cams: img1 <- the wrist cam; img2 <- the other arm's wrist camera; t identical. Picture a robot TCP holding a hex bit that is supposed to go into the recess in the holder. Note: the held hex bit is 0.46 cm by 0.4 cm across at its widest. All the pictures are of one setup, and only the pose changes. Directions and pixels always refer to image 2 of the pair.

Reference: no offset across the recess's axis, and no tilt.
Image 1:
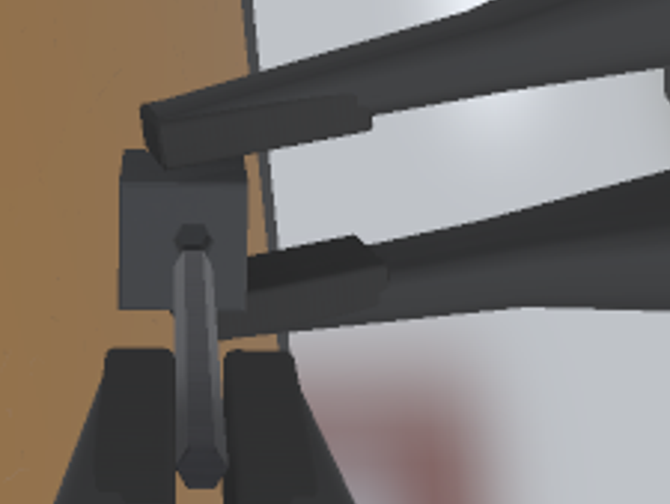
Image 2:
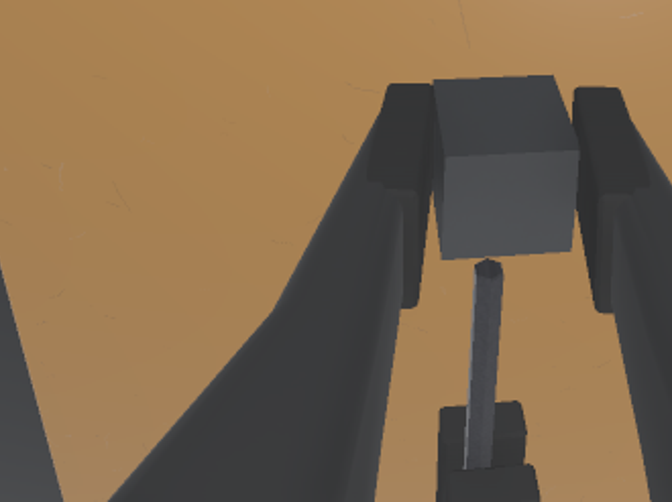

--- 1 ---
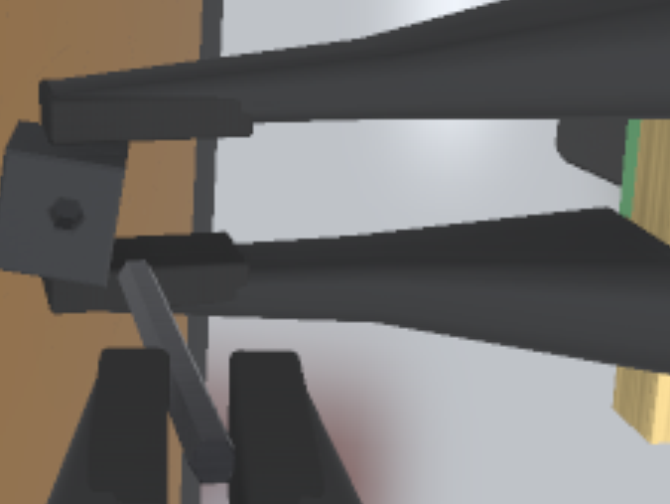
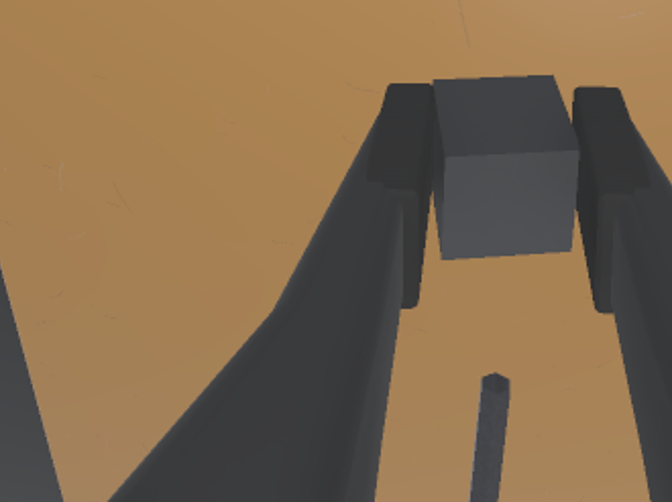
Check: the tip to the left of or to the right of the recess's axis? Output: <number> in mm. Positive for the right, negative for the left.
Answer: 2

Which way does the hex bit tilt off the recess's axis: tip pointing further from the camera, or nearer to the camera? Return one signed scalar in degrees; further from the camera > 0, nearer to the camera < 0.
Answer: 9.3

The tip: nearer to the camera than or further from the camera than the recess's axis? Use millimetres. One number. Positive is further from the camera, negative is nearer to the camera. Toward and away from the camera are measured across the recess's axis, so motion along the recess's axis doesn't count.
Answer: -10

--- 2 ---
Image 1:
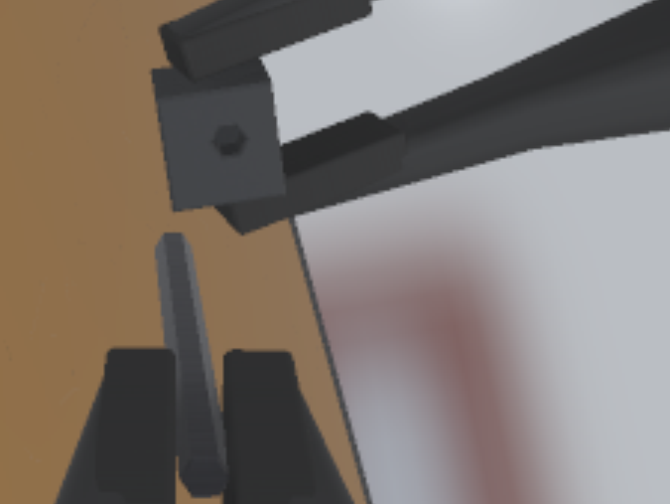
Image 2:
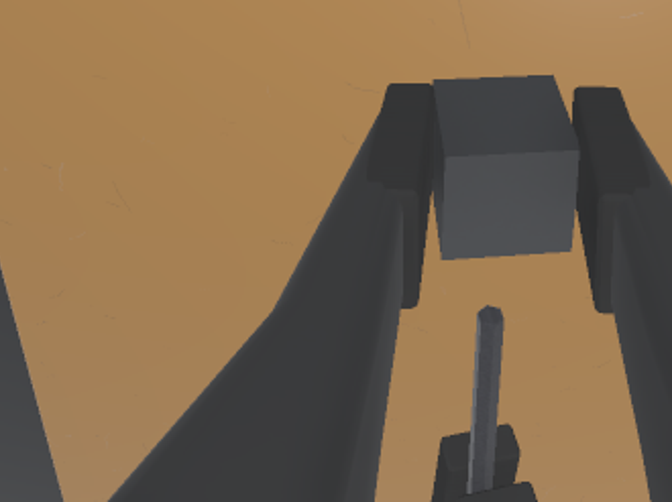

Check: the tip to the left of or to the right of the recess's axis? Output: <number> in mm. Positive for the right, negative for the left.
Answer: 1

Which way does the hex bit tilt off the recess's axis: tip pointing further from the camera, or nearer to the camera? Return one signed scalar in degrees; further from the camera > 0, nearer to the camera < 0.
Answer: 0.0

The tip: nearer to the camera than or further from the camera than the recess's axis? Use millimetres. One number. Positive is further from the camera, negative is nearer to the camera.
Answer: 10

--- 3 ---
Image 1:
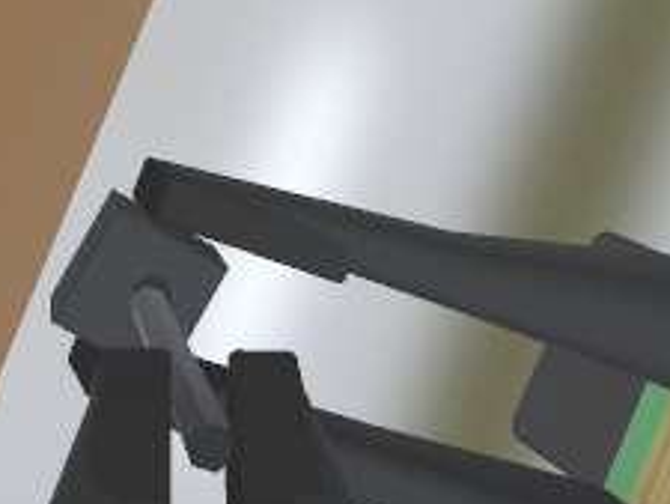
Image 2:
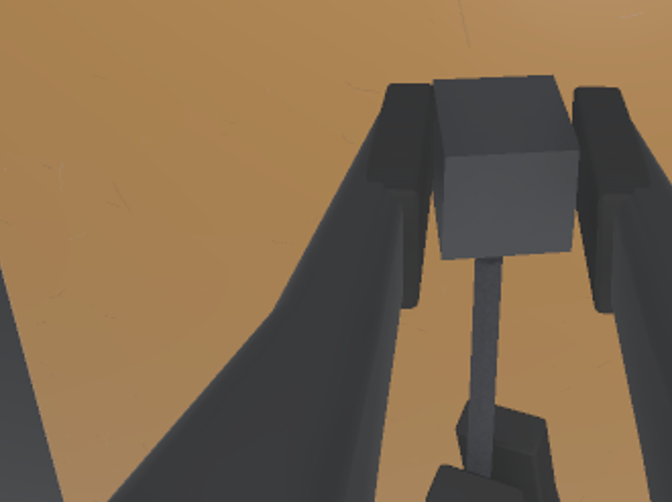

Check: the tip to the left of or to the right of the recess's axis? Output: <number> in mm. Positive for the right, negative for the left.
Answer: 0

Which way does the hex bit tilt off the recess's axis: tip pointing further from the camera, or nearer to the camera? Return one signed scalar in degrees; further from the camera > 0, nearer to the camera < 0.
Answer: 2.5

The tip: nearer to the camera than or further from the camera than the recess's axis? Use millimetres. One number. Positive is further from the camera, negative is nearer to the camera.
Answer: 1

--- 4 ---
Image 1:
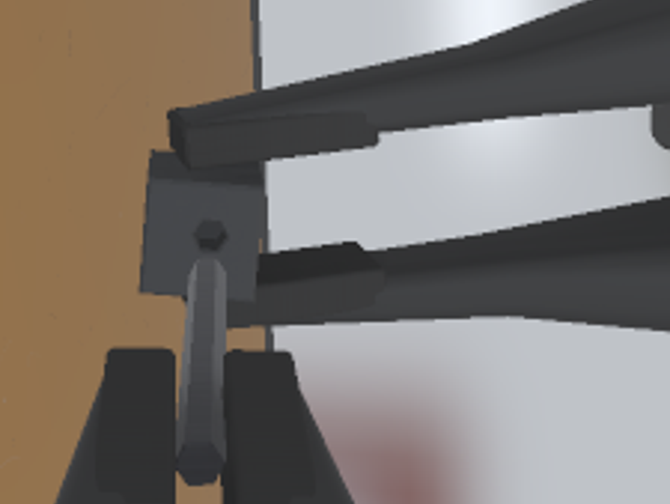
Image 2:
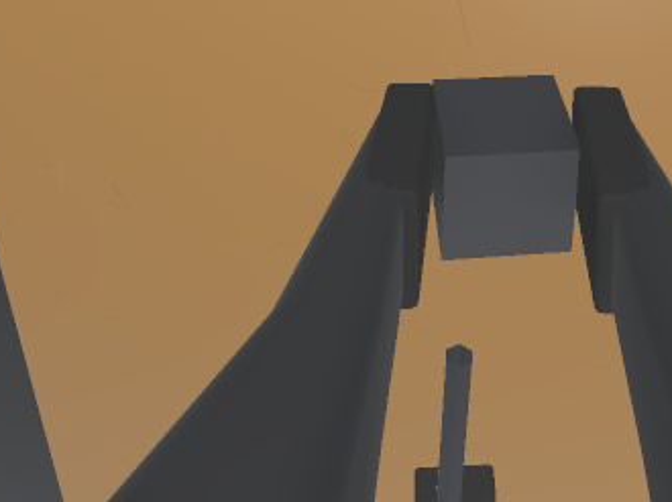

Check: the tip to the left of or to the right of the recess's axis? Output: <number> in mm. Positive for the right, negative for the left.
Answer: -4

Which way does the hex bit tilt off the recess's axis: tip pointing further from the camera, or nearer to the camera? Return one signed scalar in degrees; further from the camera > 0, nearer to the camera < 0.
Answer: -1.3

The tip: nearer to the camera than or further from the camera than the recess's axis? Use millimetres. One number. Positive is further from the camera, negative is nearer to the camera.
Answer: 0

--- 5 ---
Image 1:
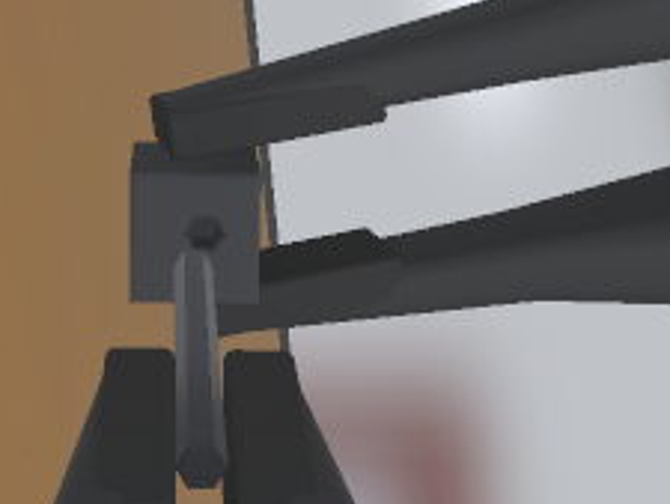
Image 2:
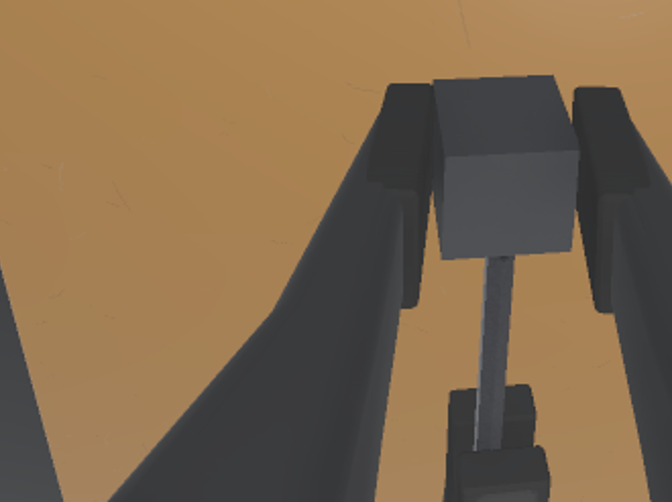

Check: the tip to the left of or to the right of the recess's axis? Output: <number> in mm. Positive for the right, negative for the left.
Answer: 1

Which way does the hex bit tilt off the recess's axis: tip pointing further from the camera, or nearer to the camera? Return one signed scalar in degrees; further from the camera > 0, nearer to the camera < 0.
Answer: 0.0

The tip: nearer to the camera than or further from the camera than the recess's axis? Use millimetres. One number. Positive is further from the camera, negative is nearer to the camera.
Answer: 2
